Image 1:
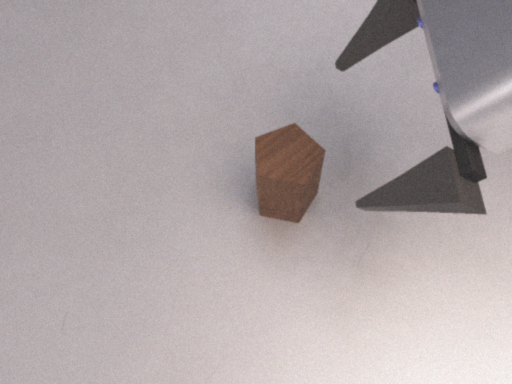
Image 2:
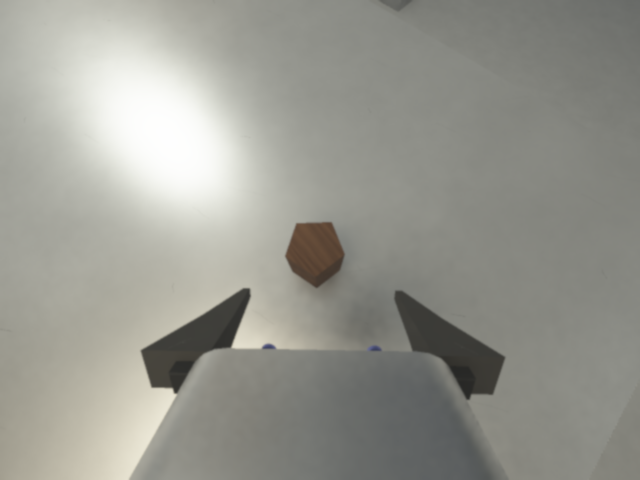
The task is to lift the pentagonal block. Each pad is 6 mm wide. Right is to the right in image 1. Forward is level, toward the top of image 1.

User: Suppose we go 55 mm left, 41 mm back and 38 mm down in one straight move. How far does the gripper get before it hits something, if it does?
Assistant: About 53 mm
